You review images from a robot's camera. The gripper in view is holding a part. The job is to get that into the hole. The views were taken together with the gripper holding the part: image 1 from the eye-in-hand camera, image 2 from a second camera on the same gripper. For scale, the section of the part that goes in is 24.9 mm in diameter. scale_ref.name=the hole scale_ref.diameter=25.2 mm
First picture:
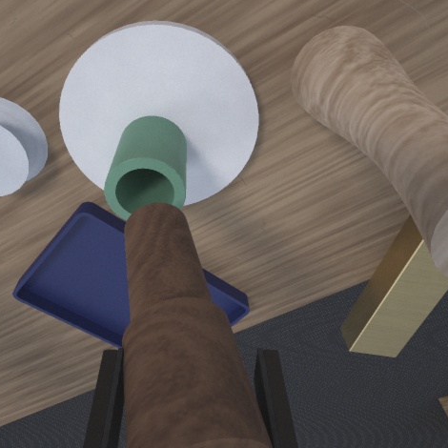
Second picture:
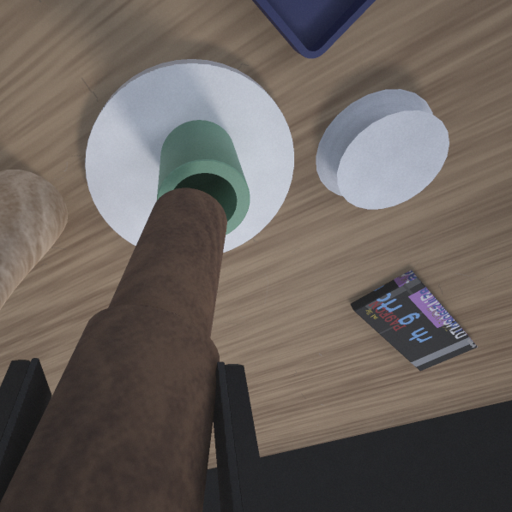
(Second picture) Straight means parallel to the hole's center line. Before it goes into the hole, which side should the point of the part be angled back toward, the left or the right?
It should be angled back toward the left.
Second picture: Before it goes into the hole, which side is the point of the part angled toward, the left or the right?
It's angled toward the right.
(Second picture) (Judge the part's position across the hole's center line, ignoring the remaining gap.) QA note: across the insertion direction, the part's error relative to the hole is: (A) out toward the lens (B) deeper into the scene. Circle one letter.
A
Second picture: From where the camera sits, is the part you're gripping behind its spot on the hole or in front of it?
In front
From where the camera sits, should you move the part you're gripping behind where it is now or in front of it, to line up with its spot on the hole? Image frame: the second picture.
Behind
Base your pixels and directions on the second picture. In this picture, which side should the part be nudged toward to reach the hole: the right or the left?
It should be nudged toward the right.
